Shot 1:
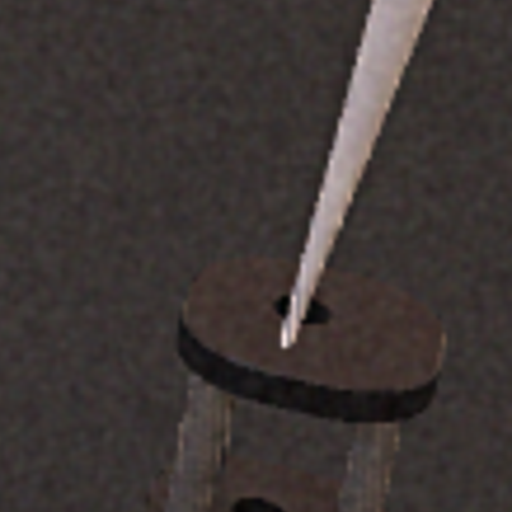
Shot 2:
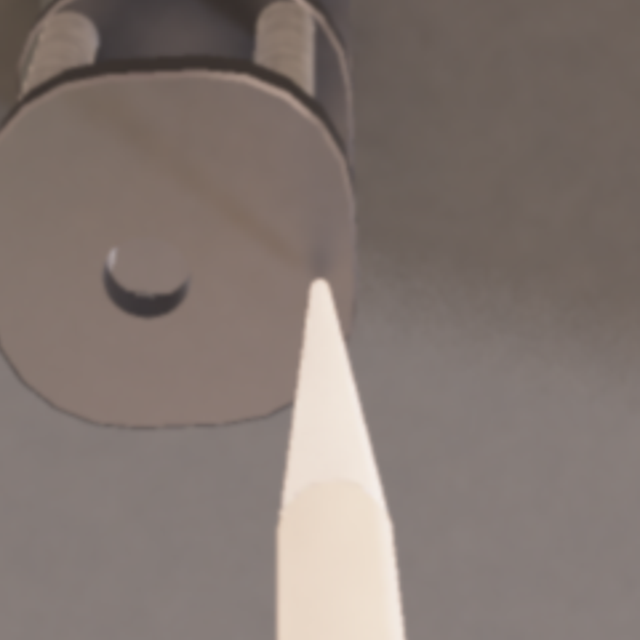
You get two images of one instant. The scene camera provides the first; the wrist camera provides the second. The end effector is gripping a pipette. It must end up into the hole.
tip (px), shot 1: [285, 345]
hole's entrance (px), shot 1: [302, 310]
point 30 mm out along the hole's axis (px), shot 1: [350, 80]
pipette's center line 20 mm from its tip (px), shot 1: [336, 195]
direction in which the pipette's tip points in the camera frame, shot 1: [-0.22, 0.87, 0.44]
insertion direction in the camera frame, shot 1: [-0.12, 0.91, 0.40]
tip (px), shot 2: [319, 288]
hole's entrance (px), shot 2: [146, 277]
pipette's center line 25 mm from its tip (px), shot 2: [326, 390]
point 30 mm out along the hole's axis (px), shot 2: [119, 443]
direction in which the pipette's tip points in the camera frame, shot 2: [0.00, -0.30, 0.95]
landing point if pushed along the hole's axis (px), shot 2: [319, 278]
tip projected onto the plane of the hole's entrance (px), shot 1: [282, 360]
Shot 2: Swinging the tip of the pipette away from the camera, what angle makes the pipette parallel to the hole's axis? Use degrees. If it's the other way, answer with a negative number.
-6
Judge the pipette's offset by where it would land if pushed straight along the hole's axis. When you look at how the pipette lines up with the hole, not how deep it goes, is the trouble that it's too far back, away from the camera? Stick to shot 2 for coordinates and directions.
No
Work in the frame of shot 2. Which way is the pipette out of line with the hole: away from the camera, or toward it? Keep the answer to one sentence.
It is out of line toward the camera.
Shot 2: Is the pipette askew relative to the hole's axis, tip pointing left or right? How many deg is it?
1° left
